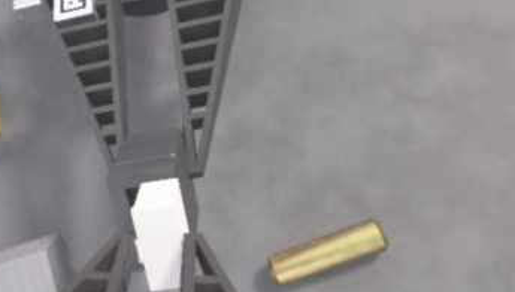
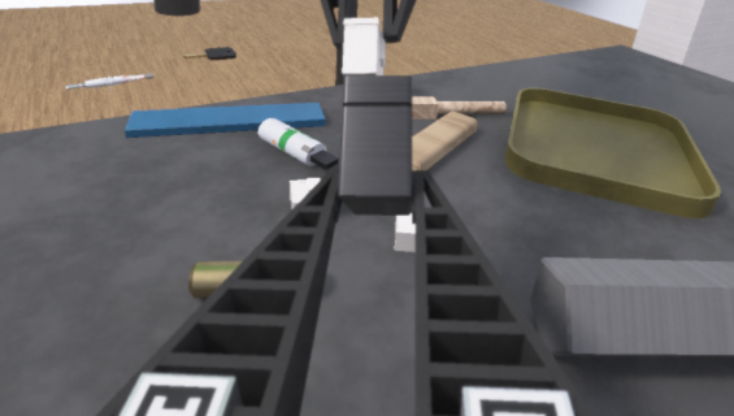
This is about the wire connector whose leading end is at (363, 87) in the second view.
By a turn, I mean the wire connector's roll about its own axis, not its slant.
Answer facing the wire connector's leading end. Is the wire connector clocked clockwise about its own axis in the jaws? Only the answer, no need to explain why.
Yes
